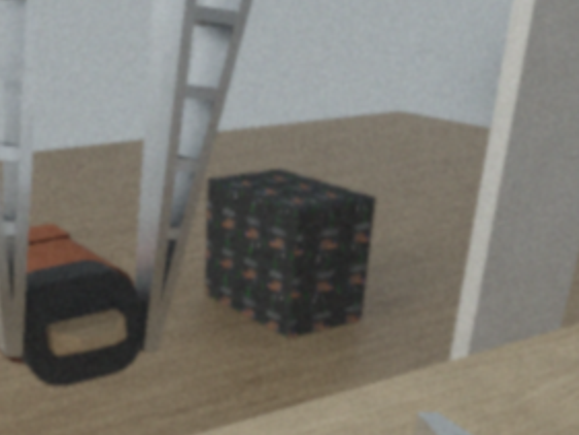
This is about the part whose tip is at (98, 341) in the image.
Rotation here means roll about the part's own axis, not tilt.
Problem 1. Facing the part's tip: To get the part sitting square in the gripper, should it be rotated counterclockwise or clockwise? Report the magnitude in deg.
Clockwise, 12.2 degrees
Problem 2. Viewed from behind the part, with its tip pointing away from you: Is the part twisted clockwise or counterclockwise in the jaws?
Clockwise
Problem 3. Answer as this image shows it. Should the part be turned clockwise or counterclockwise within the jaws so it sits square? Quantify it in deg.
Clockwise, 12.2 degrees
